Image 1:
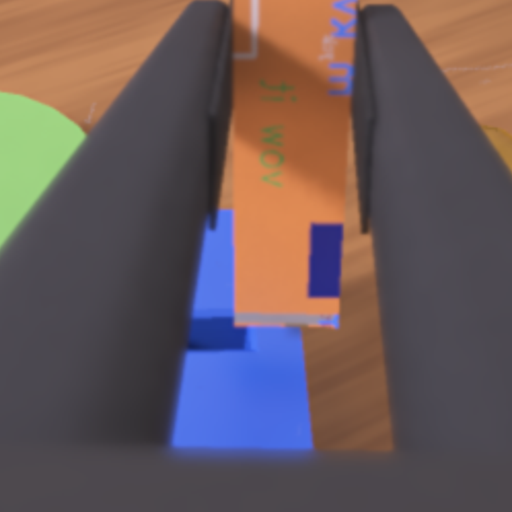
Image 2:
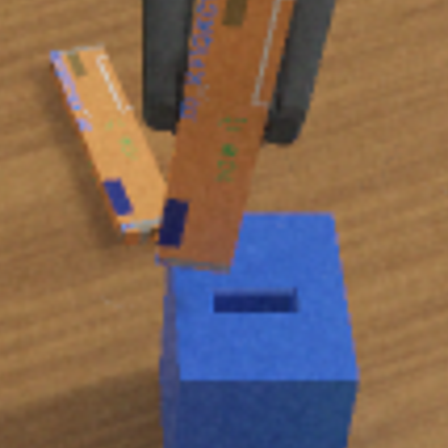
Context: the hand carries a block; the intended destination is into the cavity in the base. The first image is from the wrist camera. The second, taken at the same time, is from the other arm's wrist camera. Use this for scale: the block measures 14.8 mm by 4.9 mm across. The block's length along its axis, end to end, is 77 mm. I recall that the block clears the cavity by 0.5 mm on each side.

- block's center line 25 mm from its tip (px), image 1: (289, 182)
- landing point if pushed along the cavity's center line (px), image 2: (189, 289)
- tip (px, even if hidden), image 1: (286, 316)
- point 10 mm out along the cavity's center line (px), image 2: (258, 260)
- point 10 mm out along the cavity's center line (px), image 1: (200, 291)
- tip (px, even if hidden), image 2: (192, 260)
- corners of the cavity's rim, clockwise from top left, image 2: (212, 289), (292, 289), (295, 309), (214, 309)
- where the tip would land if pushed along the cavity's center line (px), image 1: (281, 345)

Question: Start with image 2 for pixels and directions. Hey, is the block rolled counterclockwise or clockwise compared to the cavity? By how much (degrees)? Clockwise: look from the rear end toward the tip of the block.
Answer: 6.2 degrees clockwise

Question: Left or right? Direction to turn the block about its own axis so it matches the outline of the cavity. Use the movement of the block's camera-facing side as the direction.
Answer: right
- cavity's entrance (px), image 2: (253, 299)
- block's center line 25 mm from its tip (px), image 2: (209, 175)
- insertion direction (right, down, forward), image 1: [-0.11, 0.69, 0.71]
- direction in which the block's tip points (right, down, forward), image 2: [0.01, 0.51, 0.86]

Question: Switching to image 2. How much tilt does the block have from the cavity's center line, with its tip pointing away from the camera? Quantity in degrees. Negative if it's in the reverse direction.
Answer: 10.7

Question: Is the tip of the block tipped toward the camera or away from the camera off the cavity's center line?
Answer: away

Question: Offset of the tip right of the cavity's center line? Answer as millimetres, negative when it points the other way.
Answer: -12.6

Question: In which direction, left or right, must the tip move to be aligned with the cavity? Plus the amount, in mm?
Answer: 12.6 mm right
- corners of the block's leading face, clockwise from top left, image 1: (238, 305), (334, 307), (334, 327), (237, 325)

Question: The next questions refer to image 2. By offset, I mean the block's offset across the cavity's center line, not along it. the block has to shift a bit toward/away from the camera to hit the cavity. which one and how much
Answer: toward, 1.3 mm

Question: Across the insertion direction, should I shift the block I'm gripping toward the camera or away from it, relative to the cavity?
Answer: I should shift it toward the camera.

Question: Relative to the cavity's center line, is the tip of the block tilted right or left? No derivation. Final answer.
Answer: left

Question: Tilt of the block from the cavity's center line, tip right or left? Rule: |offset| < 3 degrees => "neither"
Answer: left
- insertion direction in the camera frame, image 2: [0.05, 0.66, 0.75]
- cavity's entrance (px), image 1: (197, 330)

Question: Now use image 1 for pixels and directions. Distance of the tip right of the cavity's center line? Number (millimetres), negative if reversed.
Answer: 12.7

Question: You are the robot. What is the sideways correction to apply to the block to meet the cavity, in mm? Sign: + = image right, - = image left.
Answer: -12.7 mm
